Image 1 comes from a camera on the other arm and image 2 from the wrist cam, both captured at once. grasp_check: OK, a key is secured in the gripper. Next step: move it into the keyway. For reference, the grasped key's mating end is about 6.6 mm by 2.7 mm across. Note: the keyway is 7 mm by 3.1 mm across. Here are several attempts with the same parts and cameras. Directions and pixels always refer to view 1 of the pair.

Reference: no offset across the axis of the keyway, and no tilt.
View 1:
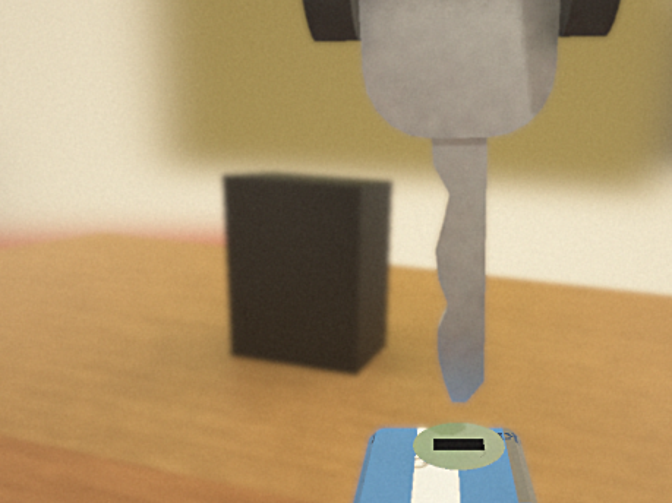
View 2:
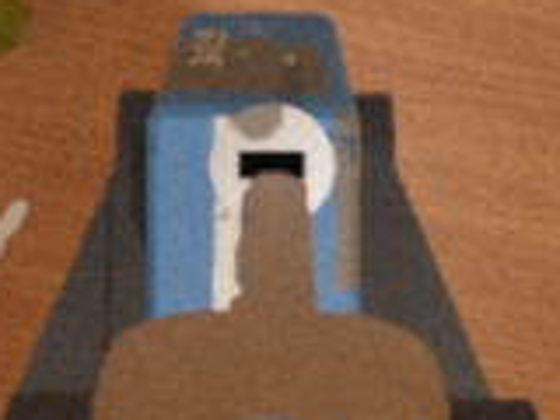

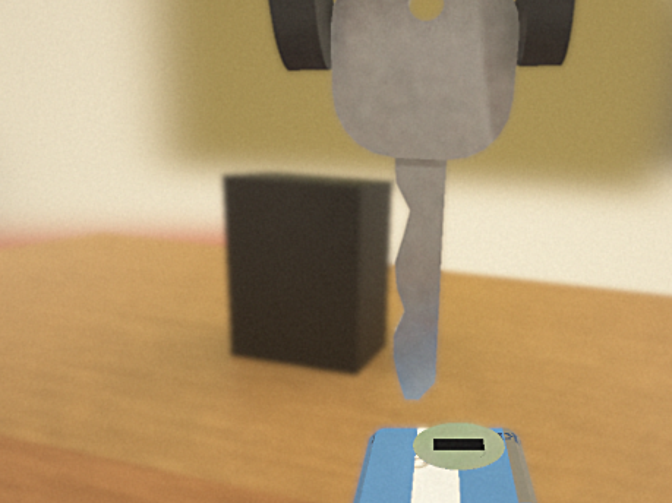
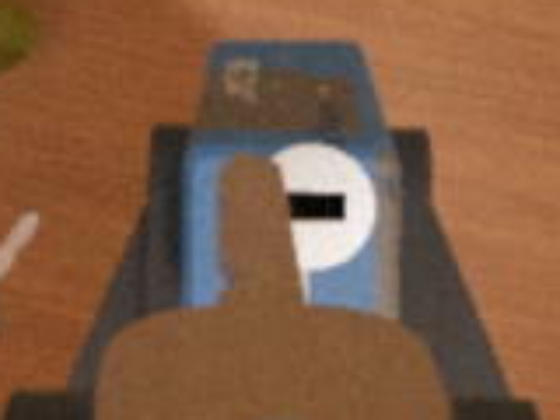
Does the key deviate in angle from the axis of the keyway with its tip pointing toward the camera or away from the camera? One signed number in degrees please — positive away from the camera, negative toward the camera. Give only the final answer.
2.7

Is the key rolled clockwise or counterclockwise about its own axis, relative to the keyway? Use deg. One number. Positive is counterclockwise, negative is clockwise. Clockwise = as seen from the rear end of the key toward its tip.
0.0

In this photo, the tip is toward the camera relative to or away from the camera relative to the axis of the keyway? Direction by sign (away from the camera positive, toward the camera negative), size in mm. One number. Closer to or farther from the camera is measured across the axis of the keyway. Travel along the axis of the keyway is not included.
6
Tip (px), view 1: (412, 395)
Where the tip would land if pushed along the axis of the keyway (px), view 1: (412, 425)
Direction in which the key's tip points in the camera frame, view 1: [-0.04, 0.95, 0.32]
